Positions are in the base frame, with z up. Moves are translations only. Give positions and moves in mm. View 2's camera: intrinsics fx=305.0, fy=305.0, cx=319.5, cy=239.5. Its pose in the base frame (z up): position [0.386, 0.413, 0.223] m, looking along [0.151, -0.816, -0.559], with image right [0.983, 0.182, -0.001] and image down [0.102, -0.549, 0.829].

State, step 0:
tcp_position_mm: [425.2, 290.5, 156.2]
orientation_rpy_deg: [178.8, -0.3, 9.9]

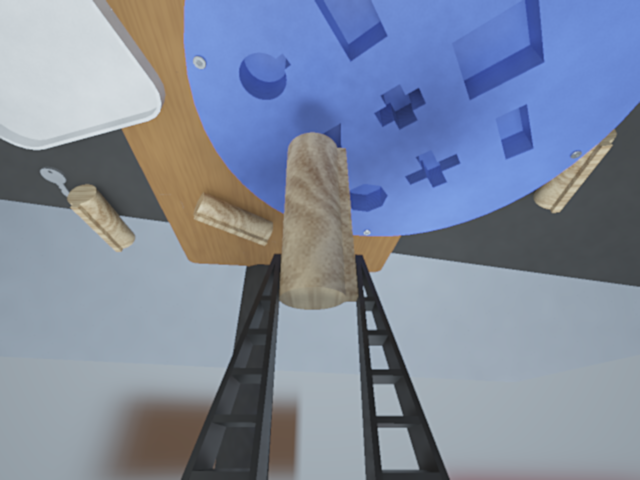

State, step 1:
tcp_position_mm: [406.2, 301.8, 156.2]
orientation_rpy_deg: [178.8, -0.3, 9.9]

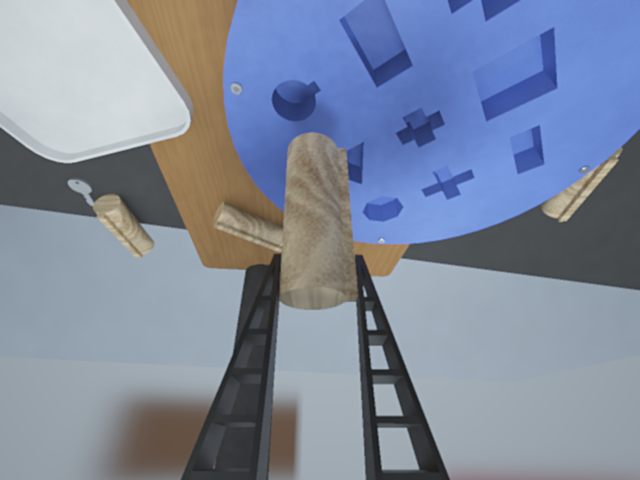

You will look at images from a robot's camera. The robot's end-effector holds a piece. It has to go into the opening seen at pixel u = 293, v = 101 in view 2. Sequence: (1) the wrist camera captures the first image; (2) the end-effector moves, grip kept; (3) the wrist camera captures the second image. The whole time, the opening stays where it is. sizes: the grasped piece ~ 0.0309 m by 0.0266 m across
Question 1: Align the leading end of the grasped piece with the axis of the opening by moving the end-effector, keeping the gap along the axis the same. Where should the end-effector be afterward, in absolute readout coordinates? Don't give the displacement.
[394.0, 301.9, 156.2]

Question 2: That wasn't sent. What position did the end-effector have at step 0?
[425.2, 290.5, 156.2]

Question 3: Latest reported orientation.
[178.8, -0.3, 9.9]

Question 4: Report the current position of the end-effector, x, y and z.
[406.2, 301.8, 156.2]
